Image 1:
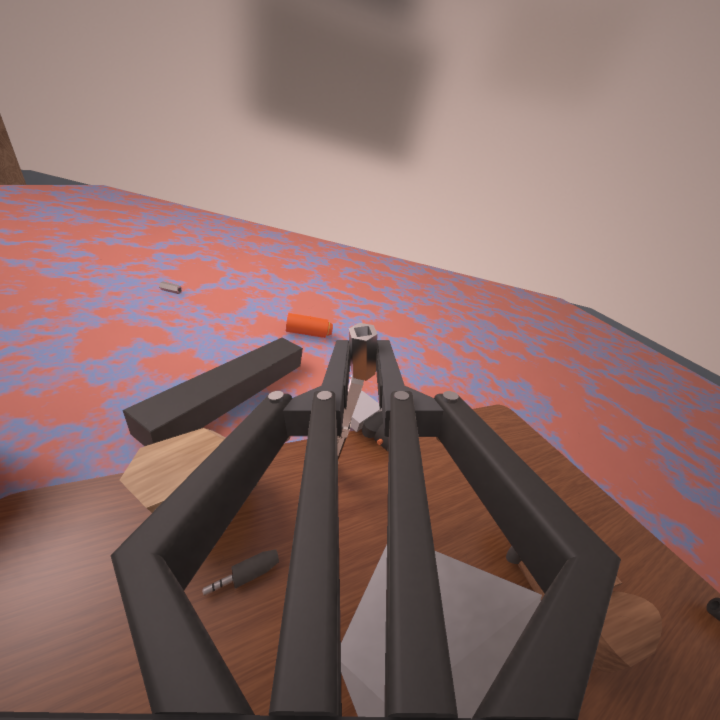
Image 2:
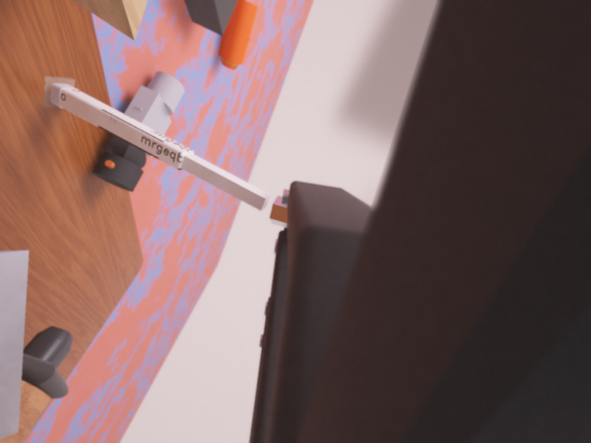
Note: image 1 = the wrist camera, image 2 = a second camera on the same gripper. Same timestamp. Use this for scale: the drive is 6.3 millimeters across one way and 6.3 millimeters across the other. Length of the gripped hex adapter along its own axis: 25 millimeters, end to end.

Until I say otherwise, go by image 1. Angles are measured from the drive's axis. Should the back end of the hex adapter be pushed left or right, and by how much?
Right, 13°
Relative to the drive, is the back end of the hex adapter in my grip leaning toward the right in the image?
No
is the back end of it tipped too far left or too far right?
left
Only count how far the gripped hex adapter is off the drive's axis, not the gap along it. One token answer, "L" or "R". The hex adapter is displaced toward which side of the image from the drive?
R
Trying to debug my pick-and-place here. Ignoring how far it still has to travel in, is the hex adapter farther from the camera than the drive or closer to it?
Farther
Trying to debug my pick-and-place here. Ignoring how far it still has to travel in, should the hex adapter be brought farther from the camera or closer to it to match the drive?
Closer
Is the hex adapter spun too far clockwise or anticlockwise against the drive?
anticlockwise
